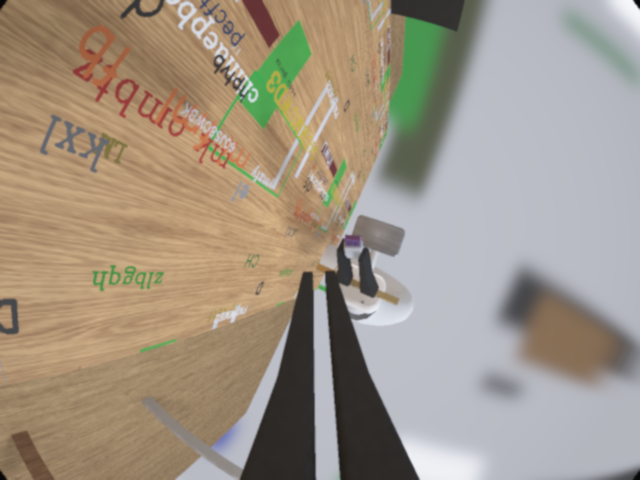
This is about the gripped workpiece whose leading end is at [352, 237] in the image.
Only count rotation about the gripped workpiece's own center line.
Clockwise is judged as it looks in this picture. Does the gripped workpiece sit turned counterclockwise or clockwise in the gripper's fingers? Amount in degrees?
20° counterclockwise

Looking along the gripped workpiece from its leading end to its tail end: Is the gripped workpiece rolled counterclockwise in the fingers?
Yes

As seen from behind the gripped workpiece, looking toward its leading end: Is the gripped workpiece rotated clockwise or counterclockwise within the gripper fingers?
Clockwise

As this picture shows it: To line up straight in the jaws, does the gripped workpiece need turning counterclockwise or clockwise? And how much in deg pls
20° clockwise
